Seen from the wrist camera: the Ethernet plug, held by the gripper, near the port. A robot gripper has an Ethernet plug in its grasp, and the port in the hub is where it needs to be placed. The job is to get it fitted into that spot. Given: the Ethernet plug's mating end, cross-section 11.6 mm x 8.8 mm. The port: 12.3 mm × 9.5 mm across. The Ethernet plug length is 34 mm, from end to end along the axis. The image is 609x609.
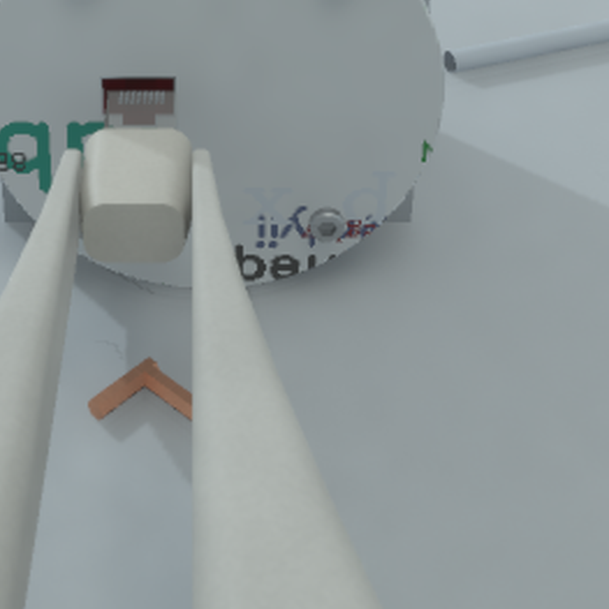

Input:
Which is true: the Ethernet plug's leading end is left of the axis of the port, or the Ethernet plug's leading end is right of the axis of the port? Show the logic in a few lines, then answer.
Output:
Tip at (142, 107), port at (138, 96)
Gap along the axis ≈ 4.6 mm
Pushed straight in, it lands at (143, 93)
Its miss has a component of 5.4 px right
Scale that way ≈ 5.74 px/mm
Offset = 5.4 / 5.74 = 0.9 mm
Final answer: right
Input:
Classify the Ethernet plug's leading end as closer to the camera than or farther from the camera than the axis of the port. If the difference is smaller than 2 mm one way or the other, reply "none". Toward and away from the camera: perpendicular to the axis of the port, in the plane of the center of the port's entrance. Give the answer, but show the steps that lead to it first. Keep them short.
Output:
Tip at (142, 107), port at (138, 96)
Gap along the axis ≈ 4.6 mm
Pushed straight in, it lands at (143, 93)
Its miss has a component of 3.6 px closer to the camera
Scale that way ≈ 4.95 px/mm
Offset = 3.6 / 4.95 = 0.7 mm
Final answer: none
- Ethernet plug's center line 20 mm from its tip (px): (137, 177)
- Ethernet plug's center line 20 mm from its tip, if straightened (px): (137, 176)
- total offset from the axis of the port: 1.2 mm
